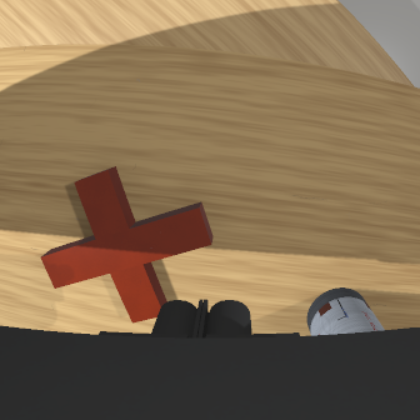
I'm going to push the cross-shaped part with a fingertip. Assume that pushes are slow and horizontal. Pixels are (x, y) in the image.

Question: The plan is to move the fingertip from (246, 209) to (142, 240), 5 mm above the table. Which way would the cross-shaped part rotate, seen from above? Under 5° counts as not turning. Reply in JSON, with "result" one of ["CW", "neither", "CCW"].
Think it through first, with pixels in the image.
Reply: In the image, it goes mostly left.
The center of mass is at (122, 247).
The push's line passes through the center of mass.
Pushing left, through the center of mass, slides it with almost no turn.
Answer: {"result": "neither"}
